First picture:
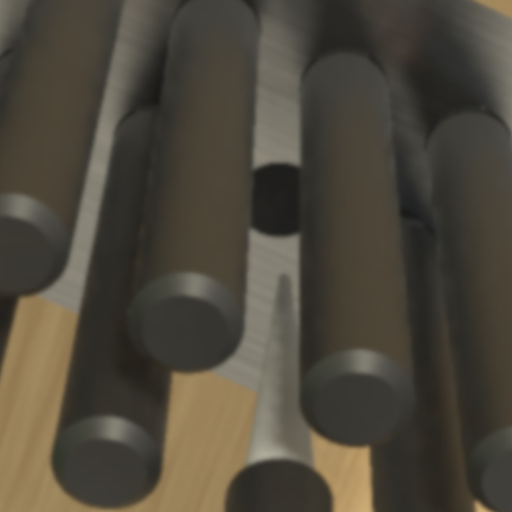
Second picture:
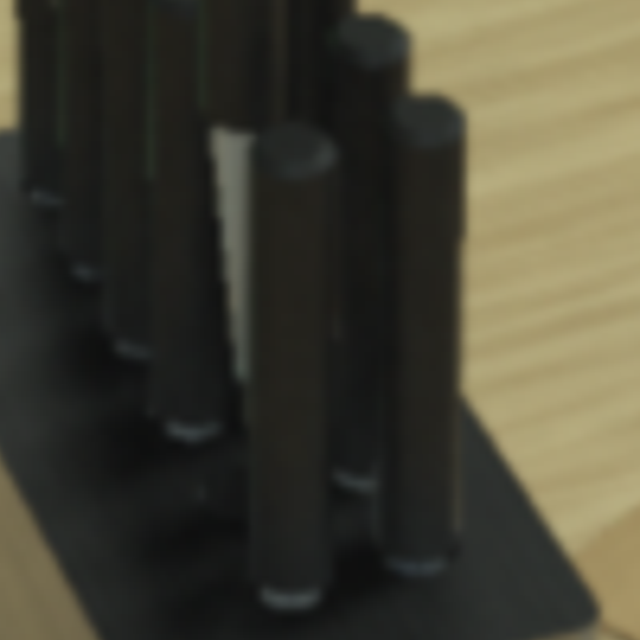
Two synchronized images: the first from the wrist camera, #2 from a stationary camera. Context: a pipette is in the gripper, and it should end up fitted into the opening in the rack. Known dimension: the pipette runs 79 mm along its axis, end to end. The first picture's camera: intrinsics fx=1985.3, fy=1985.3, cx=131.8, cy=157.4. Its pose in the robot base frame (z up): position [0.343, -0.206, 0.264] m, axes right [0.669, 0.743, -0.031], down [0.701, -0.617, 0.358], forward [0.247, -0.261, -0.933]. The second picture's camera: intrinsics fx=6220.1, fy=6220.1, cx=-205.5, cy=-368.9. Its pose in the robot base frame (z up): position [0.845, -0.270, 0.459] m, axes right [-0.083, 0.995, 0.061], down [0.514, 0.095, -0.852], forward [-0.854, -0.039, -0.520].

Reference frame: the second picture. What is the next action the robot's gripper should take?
It's lined up and straight, so push it straight in.
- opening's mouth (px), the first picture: (279, 200)
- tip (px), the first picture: (284, 279)
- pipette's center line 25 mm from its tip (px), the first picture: (280, 455)
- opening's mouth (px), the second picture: (240, 492)
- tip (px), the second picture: (244, 377)
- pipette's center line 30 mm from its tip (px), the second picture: (243, 112)
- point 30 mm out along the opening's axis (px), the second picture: (239, 234)
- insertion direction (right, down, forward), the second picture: [0.04, 0.84, 0.55]
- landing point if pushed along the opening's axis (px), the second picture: (245, 495)
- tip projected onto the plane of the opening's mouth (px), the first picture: (286, 200)
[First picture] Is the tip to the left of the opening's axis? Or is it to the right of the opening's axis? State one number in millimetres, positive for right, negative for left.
1
